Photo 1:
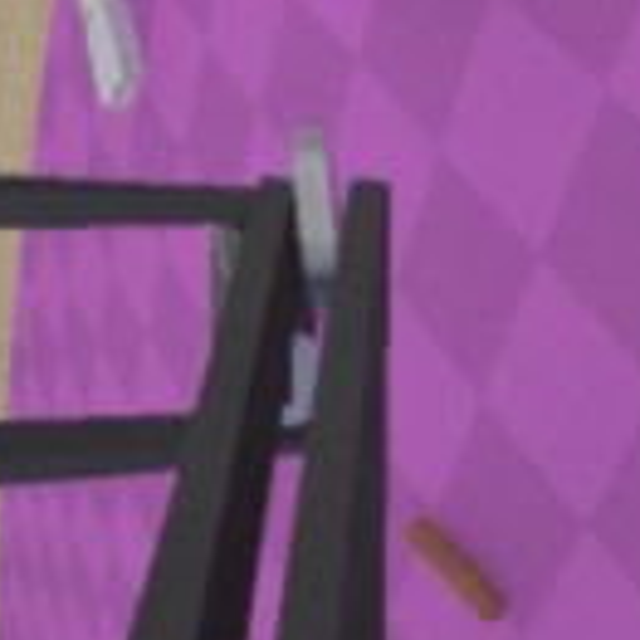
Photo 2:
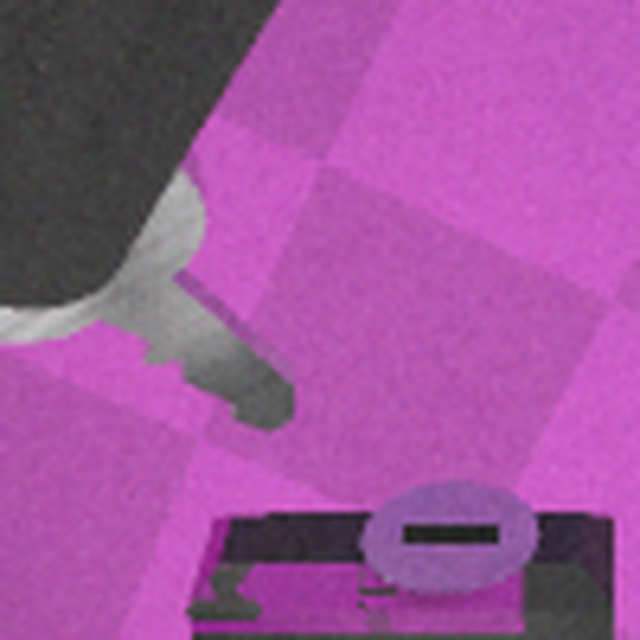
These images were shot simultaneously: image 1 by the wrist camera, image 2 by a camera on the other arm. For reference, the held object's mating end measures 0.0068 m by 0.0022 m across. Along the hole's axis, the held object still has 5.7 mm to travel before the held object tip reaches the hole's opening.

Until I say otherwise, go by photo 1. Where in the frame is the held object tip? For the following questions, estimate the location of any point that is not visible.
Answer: (350, 292)

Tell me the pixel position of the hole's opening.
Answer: (283, 379)

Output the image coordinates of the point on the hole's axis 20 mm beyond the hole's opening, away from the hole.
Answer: (322, 427)

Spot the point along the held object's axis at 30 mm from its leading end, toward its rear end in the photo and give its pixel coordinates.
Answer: (323, 225)

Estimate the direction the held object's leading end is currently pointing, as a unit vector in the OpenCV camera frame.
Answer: [0.00, 0.34, 0.94]

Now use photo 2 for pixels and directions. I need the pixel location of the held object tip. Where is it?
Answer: (280, 415)

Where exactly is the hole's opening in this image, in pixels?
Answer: (450, 535)

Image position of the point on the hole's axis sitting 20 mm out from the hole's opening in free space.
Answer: (430, 293)

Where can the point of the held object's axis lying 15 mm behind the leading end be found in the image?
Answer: (154, 310)

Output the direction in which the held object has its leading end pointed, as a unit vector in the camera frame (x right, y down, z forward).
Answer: [0.42, 0.39, 0.82]

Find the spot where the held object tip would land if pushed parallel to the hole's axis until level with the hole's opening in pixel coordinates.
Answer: (290, 477)

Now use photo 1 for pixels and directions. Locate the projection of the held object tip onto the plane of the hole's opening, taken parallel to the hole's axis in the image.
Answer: (338, 282)

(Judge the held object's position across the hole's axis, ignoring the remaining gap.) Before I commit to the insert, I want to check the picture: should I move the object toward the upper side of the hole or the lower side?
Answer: Move it toward the lower side in the picture.

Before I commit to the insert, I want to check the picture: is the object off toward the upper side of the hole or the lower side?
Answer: It's off toward the upper side in the picture.

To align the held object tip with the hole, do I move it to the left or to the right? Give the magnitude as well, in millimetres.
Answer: left, 7.8 mm

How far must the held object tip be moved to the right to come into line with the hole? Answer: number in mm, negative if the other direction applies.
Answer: -7.8

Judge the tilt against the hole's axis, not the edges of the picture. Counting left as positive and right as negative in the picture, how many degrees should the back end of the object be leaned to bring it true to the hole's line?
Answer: -19°

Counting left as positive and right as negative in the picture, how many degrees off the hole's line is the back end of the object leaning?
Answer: 19°

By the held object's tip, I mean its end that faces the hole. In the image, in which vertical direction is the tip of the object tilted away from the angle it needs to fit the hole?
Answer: Down

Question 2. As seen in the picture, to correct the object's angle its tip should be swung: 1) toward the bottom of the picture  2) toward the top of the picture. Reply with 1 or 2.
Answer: 2

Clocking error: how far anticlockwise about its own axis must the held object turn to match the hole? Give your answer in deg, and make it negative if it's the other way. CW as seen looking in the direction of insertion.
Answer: -7
